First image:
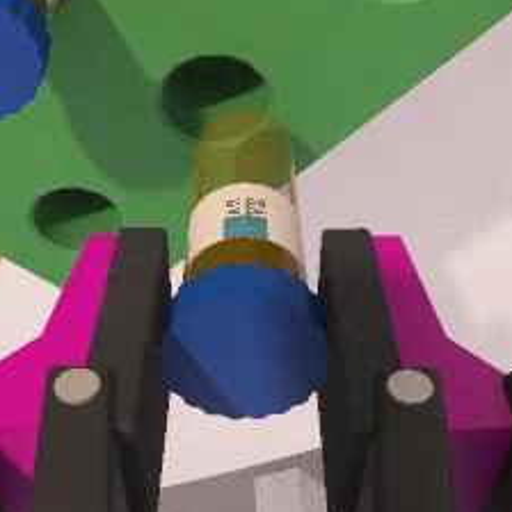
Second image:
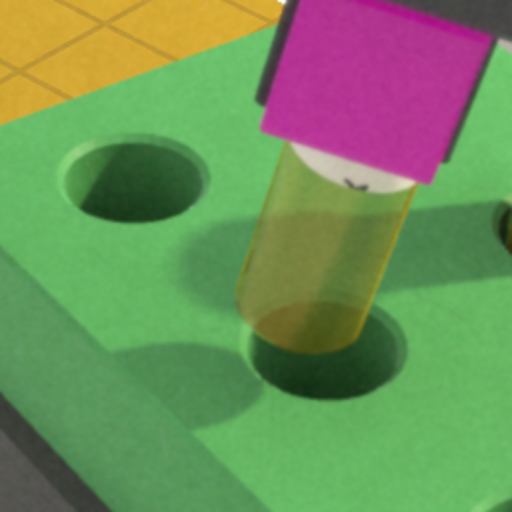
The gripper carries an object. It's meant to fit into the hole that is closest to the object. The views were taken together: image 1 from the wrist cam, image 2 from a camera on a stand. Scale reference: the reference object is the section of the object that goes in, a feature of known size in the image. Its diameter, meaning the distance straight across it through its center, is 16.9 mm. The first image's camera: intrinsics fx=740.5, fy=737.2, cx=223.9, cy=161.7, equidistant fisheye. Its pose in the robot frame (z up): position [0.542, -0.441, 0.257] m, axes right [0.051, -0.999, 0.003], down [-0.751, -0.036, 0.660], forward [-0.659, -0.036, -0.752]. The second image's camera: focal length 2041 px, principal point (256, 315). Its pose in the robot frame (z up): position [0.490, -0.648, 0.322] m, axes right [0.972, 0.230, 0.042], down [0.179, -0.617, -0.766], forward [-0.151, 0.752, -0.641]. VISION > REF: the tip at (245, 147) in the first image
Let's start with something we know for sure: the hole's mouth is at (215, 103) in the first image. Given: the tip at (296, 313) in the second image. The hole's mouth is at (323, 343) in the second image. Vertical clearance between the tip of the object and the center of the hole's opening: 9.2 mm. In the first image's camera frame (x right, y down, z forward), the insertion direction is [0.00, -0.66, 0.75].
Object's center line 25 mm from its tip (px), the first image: (245, 224)
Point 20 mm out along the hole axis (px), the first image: (214, 174)
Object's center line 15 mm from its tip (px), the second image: (328, 224)
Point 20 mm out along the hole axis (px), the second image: (333, 224)
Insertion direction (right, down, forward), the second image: [-0.04, 0.77, 0.64]
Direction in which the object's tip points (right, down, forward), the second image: [-0.26, 0.73, 0.63]
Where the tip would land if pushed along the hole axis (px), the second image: (292, 367)
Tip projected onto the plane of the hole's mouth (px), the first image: (244, 117)

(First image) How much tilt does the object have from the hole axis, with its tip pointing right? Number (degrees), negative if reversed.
1.4

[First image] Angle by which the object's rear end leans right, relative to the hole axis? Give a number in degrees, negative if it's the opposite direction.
-1.4

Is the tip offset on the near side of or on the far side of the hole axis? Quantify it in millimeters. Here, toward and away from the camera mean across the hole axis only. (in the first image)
3.3 mm to the far side

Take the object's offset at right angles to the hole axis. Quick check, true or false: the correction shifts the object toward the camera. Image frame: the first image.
True

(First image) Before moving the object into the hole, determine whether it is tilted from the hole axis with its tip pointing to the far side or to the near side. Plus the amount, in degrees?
12.3° to the far side

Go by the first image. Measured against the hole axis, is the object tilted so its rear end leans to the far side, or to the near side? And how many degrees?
12.3° to the near side

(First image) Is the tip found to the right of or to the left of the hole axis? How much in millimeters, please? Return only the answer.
5.5 mm right

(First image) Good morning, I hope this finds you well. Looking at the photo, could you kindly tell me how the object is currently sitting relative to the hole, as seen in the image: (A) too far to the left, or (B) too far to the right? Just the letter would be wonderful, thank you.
B
